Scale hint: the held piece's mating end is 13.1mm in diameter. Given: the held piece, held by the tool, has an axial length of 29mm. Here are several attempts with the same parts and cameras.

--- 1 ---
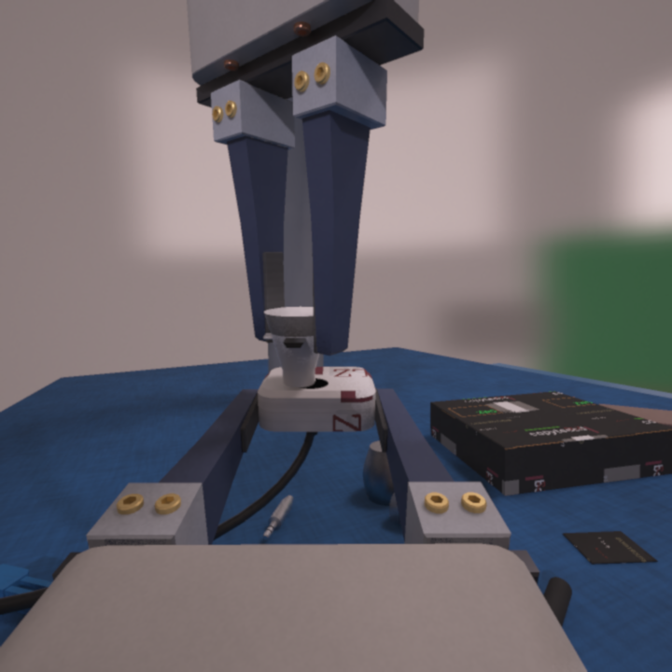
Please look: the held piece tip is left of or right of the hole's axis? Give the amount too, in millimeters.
left, 5.1 mm

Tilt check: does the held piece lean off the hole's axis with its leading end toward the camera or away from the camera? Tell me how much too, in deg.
0 deg

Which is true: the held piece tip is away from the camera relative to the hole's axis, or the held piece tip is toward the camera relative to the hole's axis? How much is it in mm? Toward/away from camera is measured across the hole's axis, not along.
toward, 0.4 mm
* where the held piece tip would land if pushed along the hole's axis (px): [299, 383]
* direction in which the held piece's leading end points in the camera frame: [0.00, 0.98, 0.21]

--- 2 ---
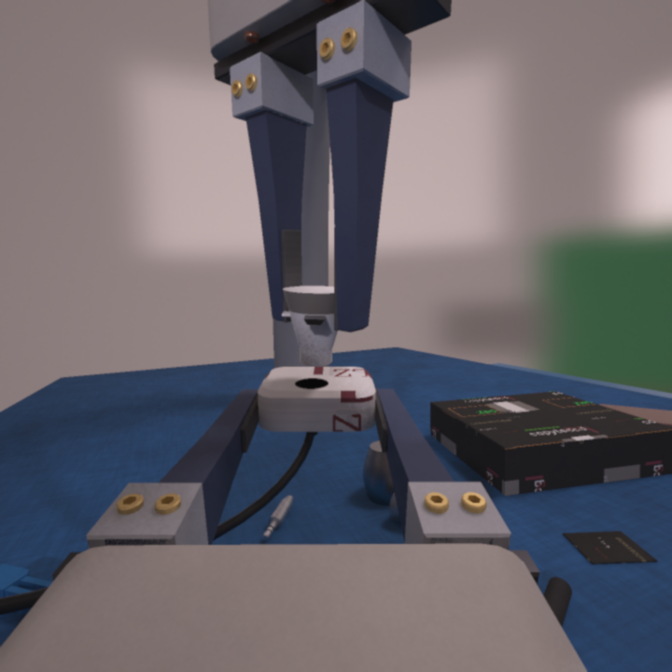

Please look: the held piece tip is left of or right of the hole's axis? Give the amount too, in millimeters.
right, 1.7 mm

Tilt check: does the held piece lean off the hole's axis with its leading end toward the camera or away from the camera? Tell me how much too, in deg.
away, 1 deg

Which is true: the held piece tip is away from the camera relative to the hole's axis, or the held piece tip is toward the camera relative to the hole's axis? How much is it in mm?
toward, 0.3 mm
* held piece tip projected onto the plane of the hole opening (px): [316, 383]
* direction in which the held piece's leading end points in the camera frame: [-0.02, 0.97, 0.23]

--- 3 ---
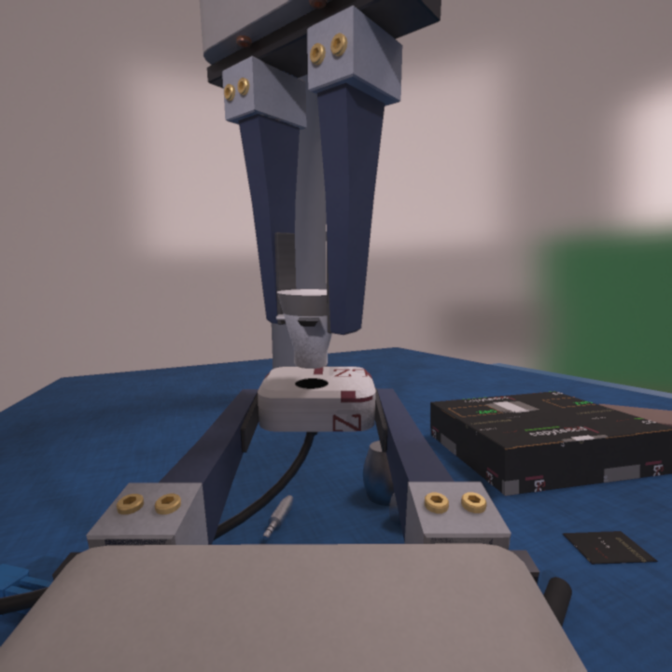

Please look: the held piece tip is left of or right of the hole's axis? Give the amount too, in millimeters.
left, 0.2 mm

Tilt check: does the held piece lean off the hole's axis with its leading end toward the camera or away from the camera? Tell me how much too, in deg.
toward, 1 deg

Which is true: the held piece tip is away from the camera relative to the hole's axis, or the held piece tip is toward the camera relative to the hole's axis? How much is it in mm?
toward, 0.2 mm
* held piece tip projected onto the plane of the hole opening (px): [311, 383]
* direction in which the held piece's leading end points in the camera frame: [-0.01, 0.98, 0.20]

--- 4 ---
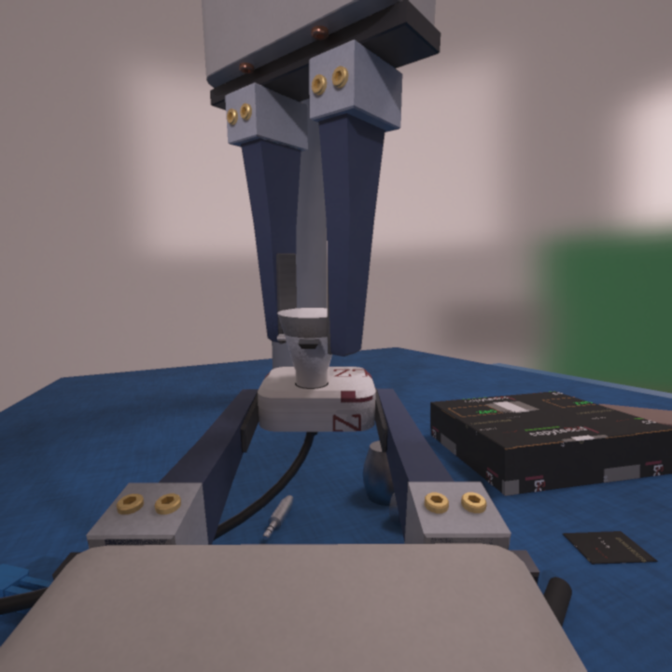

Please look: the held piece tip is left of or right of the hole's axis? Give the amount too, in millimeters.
0.0 mm

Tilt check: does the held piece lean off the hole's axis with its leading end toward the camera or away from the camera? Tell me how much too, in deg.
0 deg

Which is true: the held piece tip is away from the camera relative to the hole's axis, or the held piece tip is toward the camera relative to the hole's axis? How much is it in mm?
0.0 mm
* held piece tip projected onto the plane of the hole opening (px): [311, 383]
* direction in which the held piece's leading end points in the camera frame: [0.00, 0.98, 0.21]

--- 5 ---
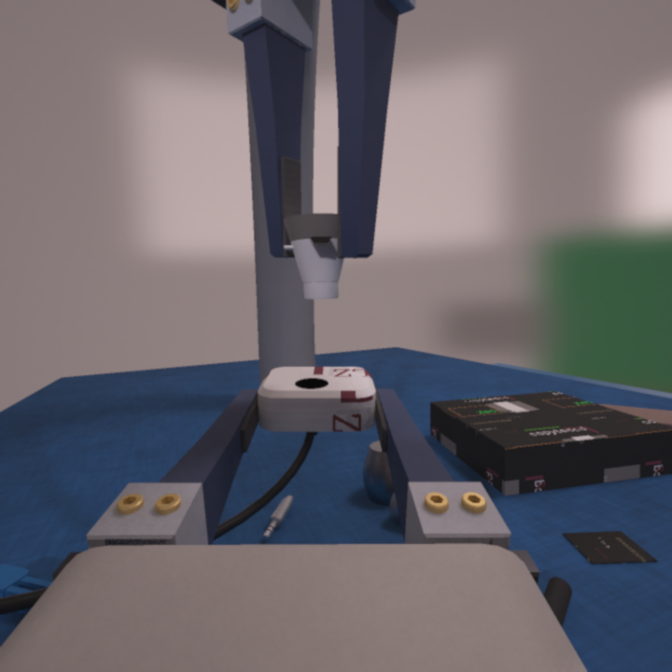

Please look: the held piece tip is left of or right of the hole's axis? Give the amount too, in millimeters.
right, 4.2 mm

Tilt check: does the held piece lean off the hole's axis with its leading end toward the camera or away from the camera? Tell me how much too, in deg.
toward, 5 deg

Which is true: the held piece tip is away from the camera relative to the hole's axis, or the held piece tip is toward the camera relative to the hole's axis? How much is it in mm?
toward, 3.5 mm
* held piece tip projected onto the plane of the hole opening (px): [322, 386]
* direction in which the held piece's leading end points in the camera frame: [0.03, 0.99, 0.13]

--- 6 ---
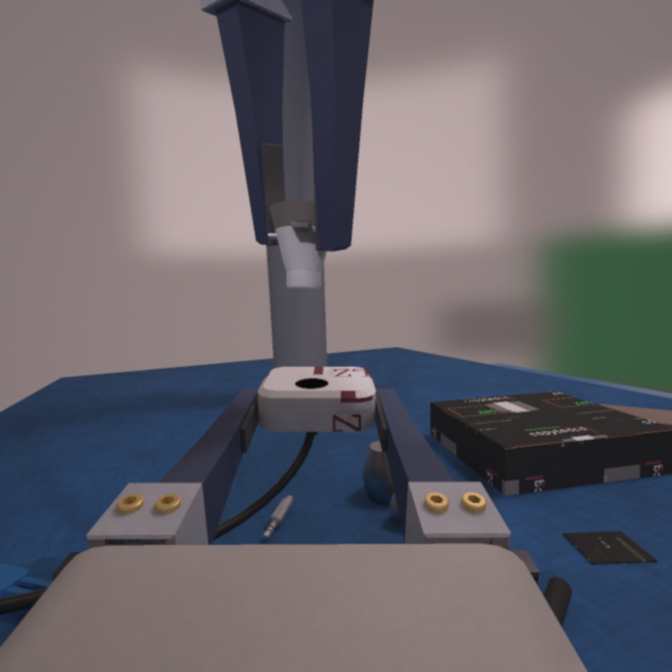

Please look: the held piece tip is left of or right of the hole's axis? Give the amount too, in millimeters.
left, 2.6 mm

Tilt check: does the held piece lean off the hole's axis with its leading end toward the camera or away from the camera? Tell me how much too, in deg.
toward, 8 deg

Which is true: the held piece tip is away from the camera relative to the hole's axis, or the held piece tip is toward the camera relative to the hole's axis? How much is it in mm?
toward, 1.5 mm
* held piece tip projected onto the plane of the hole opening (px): [305, 384]
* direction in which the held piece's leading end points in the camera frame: [-0.01, 1.00, 0.07]
